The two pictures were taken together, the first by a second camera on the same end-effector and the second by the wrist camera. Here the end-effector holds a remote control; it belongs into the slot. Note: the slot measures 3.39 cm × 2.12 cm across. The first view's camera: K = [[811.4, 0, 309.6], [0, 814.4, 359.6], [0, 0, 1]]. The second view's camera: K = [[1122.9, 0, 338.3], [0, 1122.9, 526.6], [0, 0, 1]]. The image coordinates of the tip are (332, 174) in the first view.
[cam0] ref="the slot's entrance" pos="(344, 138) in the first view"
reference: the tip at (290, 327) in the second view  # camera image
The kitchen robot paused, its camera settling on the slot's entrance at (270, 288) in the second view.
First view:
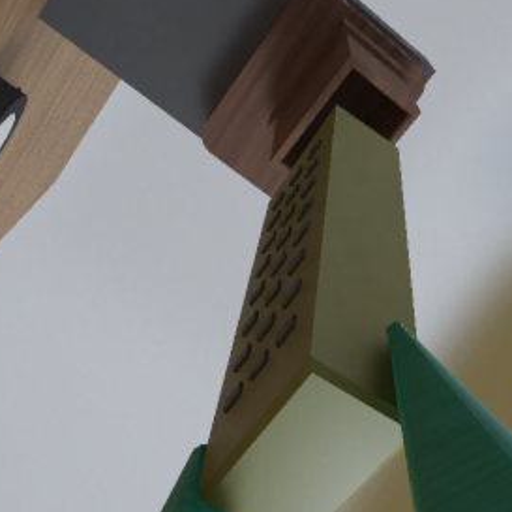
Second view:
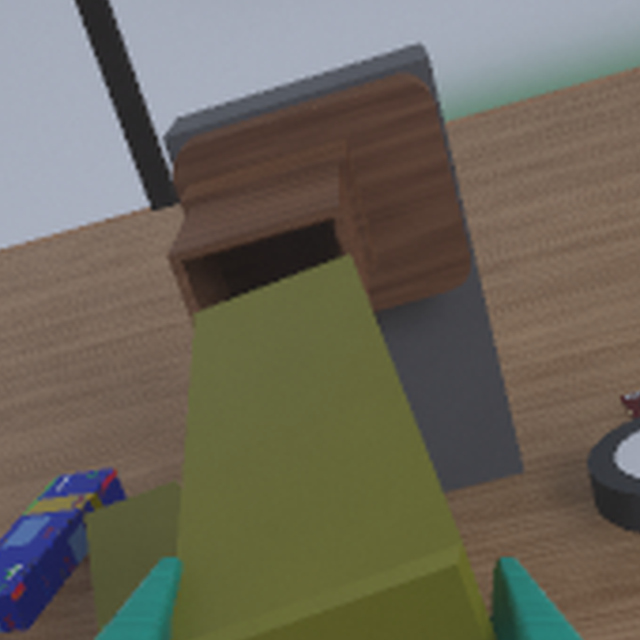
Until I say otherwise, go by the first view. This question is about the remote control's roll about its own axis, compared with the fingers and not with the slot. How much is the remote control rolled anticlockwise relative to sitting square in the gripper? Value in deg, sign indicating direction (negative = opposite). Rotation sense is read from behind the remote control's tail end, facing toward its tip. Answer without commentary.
20
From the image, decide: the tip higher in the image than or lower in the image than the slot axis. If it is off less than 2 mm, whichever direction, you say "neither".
lower
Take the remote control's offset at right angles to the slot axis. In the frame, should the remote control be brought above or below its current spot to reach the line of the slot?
Above
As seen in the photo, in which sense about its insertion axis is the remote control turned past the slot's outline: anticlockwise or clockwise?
anticlockwise
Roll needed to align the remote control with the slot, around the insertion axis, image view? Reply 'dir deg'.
cw 4
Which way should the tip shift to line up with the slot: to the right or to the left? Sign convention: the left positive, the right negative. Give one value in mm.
-4.2
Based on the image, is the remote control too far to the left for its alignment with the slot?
Yes
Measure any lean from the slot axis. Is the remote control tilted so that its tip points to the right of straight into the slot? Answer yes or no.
yes
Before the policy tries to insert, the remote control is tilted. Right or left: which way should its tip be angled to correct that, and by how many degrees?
Left, 3 degrees
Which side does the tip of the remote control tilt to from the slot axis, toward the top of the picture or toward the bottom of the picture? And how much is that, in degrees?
up, 4°
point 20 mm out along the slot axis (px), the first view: (347, 156)
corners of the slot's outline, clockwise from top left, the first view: (352, 67), (409, 114), (336, 203), (281, 161)
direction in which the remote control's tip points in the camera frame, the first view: [0.06, -0.55, 0.83]
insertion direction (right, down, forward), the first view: [0.00, -0.49, 0.87]
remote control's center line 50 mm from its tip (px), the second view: (306, 424)
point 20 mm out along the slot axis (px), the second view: (265, 318)
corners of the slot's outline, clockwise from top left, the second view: (181, 263), (331, 220), (357, 312), (213, 352)
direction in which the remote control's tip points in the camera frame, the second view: [-0.09, -0.47, 0.88]
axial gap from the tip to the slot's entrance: 25.7 mm
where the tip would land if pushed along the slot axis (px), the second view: (294, 288)
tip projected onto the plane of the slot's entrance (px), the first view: (330, 148)
